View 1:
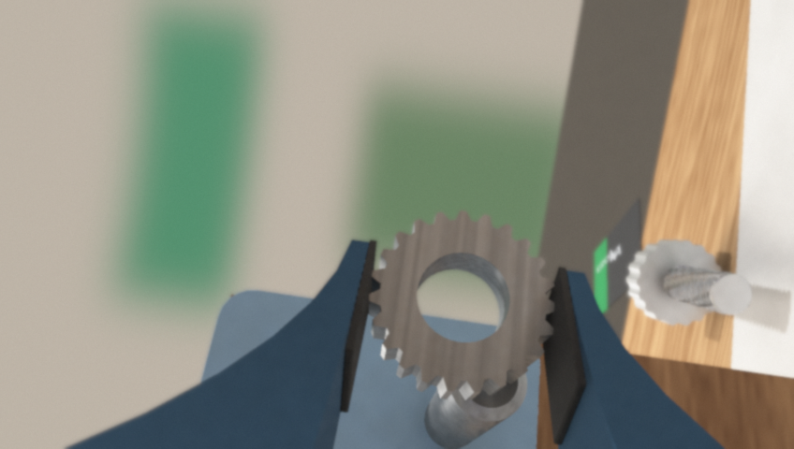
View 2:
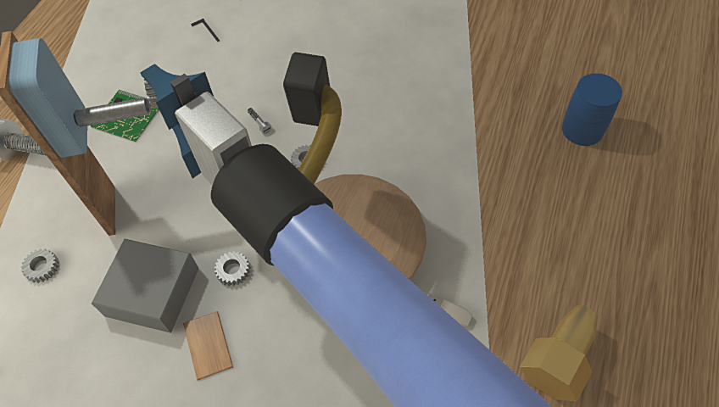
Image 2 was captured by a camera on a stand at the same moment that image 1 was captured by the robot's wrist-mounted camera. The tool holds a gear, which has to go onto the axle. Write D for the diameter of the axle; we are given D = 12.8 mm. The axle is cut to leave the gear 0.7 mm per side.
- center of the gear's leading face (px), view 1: x=456, y=310
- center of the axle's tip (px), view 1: x=490, y=378
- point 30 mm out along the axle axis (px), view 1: x=535, y=330
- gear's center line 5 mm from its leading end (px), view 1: x=460, y=302
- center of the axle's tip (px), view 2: x=149, y=105
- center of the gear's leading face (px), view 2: x=149, y=89
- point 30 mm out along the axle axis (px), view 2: x=190, y=98
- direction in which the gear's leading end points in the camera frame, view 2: [-0.98, 0.17, -0.08]
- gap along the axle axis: 2.4 mm
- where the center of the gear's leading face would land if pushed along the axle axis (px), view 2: x=146, y=89
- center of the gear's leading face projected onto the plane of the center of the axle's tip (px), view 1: x=454, y=314
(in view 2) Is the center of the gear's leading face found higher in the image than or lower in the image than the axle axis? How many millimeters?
11.6 mm higher
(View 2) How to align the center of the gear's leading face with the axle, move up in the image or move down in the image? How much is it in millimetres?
11.6 mm down
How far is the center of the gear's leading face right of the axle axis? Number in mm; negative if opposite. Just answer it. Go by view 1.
-5.4
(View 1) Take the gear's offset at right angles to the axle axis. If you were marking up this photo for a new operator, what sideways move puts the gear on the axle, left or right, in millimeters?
Right, 5.4 mm
